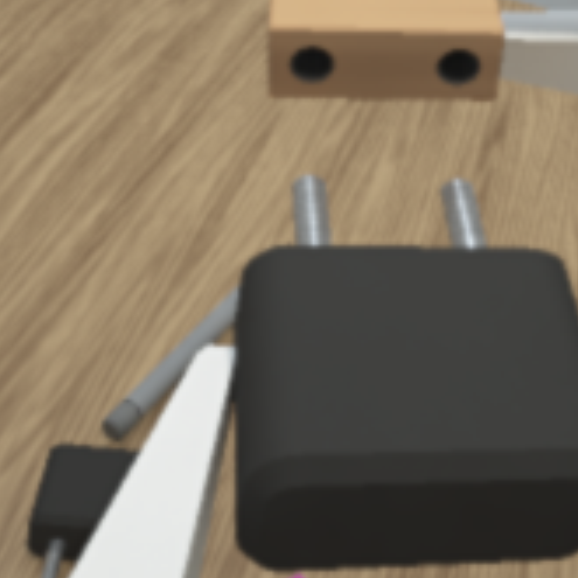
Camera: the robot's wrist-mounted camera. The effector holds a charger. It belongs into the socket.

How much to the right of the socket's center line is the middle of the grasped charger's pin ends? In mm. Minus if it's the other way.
-1.5

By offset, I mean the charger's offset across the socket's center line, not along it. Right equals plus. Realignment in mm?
1.5 mm

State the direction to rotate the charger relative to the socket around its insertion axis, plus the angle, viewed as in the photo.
counterclockwise, 5°

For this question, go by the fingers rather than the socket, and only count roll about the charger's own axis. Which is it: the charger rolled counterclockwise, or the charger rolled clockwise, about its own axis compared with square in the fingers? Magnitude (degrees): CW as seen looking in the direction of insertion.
9° clockwise

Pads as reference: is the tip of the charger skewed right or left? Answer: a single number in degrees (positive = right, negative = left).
-10

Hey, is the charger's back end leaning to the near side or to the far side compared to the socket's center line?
Far side

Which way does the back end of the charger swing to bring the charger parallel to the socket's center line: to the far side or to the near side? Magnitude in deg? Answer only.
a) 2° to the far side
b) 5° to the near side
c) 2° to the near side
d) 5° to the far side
b

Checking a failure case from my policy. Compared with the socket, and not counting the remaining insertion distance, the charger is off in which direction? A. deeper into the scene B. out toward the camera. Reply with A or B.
A

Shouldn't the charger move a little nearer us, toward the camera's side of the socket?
Yes

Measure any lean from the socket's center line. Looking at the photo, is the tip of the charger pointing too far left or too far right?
It's pointing too far left.

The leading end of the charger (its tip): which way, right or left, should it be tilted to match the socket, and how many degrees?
Right, 3°

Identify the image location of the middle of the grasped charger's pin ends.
[383, 186]

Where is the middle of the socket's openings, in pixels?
[385, 66]

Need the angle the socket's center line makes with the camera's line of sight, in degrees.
36

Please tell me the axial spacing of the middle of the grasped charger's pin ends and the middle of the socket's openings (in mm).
10.1

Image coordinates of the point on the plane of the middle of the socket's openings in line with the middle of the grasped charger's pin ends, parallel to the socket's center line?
[379, 135]

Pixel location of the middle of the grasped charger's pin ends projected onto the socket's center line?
[389, 114]
